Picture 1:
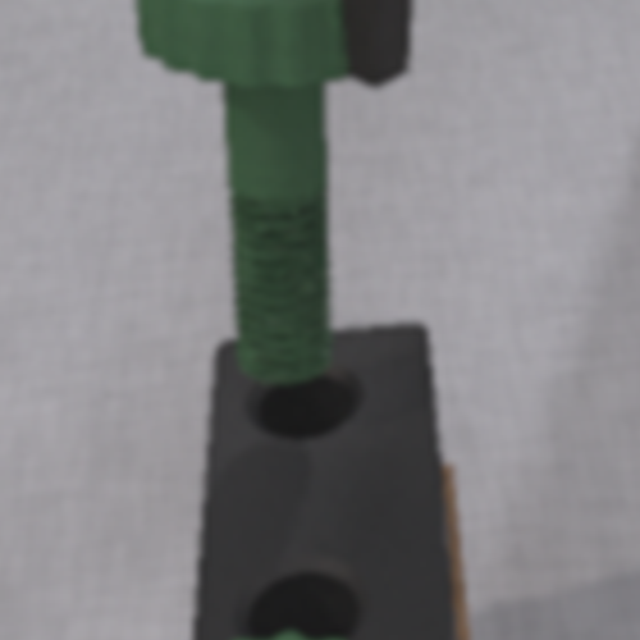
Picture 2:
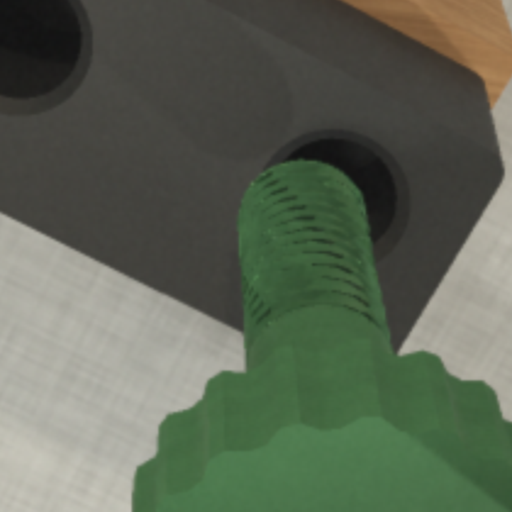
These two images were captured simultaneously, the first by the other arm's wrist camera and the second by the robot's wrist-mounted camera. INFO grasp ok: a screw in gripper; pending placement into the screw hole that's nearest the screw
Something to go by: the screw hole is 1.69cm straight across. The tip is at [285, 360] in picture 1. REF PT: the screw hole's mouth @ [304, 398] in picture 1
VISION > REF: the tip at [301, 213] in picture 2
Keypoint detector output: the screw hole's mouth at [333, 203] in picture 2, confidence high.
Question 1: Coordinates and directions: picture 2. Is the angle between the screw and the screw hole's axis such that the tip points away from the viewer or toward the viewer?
toward
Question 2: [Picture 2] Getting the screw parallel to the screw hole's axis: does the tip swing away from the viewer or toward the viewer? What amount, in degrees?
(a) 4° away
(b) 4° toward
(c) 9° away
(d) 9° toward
c
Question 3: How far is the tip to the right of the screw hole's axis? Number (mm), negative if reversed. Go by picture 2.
-3.9
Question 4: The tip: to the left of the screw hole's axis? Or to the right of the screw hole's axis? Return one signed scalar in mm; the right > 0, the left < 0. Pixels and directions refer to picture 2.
-3.9
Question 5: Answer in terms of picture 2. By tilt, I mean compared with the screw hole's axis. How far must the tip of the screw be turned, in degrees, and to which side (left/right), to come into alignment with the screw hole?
7 degrees, right
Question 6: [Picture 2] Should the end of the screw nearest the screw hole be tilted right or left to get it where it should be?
right
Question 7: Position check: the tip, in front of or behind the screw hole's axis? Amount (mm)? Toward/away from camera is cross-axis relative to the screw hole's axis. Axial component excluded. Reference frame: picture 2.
in front, 3.1 mm
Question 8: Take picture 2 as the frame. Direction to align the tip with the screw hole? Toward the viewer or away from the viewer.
away
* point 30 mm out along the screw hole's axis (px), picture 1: [279, 262]
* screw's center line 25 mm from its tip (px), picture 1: [279, 224]
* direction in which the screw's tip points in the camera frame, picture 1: [-0.06, 0.85, 0.52]
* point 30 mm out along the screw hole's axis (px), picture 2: [325, 291]
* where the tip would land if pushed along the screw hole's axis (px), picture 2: [306, 178]
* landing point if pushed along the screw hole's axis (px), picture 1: [296, 418]
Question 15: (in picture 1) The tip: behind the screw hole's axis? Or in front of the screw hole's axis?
in front
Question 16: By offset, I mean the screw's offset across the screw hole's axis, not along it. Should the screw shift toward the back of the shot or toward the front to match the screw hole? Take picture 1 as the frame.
Toward the back
